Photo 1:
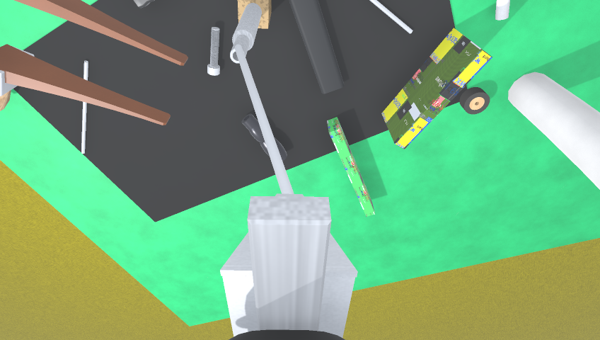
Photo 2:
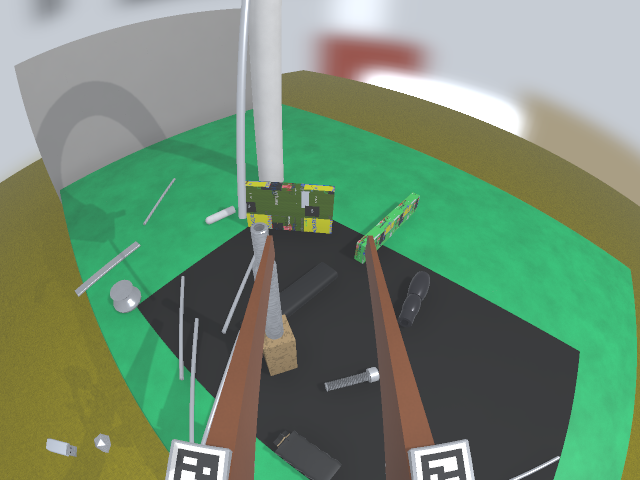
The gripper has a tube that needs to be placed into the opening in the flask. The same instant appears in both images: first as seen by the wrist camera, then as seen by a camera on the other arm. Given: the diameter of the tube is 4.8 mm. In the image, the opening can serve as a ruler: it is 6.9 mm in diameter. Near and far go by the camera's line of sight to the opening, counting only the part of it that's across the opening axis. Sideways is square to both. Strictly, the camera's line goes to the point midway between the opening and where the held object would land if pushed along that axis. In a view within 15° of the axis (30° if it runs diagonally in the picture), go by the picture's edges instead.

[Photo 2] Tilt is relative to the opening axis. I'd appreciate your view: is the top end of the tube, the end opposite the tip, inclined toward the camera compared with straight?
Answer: No

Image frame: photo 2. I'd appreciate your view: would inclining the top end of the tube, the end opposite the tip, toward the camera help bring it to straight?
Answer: Yes

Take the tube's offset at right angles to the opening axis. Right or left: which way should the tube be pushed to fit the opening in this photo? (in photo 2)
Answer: It should be pushed to the right.

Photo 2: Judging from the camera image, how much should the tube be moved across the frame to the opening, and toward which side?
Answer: 9 mm toward the right
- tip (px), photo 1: (238, 47)
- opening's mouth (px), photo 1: (237, 56)
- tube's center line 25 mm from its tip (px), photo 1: (244, 66)
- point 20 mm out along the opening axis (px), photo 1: (233, 66)
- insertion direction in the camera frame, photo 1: [0.01, -0.61, 0.79]
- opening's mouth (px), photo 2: (259, 227)
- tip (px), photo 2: (242, 217)
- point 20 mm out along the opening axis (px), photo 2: (255, 200)
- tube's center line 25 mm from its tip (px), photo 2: (241, 176)
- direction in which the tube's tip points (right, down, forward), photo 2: [-0.05, 0.91, 0.42]
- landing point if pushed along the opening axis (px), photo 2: (244, 228)
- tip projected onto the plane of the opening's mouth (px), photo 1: (239, 43)
